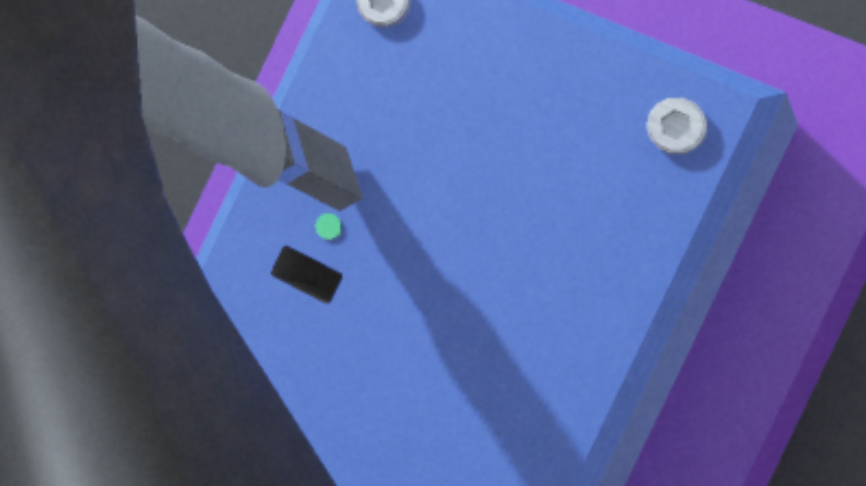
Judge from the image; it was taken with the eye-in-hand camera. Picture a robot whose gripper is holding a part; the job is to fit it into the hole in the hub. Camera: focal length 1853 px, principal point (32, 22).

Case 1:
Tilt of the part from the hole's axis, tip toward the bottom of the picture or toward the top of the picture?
Down
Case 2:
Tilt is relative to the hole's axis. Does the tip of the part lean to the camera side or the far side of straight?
It leans to the camera side, by 21.6°.
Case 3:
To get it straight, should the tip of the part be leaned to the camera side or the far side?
Lean it 21.6° to the far side.
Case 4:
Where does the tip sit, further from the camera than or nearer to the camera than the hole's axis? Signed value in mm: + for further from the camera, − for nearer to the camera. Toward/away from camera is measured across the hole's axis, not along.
-1
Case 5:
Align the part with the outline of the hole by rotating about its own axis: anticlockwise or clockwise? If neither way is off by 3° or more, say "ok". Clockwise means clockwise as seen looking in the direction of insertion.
Anticlockwise
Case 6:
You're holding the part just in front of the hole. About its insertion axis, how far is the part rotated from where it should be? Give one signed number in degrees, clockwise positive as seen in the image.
+40.3°
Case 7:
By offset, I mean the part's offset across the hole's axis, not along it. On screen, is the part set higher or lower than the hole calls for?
higher
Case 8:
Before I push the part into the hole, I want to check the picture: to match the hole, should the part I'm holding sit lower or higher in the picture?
lower
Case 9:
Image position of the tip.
(344, 179)
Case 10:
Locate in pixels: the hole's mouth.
(306, 274)
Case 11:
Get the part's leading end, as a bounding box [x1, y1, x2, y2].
[324, 146, 363, 212]
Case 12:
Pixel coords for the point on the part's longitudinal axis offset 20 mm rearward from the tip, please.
(182, 93)
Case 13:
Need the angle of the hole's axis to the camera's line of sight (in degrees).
17.2°
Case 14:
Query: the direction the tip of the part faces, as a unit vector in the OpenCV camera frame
[0.67, 0.36, 0.65]
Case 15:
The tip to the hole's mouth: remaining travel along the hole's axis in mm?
2 mm
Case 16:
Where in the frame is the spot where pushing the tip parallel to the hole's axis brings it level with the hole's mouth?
(350, 182)
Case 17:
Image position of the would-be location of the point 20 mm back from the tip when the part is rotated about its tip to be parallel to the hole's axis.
(263, 143)
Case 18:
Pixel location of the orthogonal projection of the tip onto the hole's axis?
(299, 272)
